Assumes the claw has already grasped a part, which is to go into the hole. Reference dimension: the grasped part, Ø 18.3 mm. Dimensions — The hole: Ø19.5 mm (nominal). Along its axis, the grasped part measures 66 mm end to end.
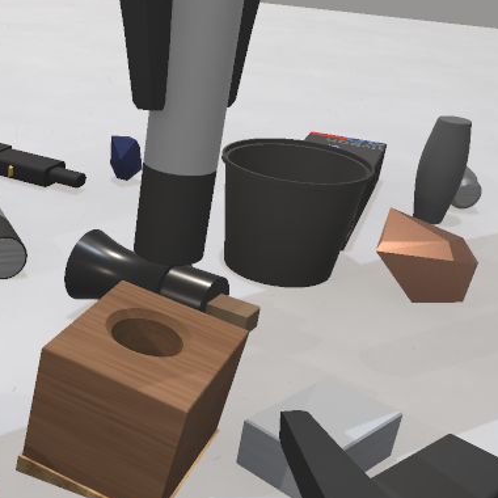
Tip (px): [168, 252]
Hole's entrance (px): [149, 331]
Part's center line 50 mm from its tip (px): [195, 53]
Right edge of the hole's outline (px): [185, 340]
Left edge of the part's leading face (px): [133, 247]
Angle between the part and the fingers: 10 deg
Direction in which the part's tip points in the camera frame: [-0.07, 0.86, 0.50]
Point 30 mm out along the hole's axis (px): [175, 229]
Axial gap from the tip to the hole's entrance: 18.9 mm
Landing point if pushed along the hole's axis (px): [152, 314]
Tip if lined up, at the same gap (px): [165, 268]

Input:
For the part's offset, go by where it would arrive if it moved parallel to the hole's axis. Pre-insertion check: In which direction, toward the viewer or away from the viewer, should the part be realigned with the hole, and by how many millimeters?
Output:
Toward the viewer, 9.5 mm

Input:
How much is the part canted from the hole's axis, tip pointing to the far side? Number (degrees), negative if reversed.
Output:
-3

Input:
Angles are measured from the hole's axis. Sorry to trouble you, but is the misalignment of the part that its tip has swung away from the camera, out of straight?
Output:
No

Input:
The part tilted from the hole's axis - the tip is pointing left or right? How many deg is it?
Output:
Right, 6 deg
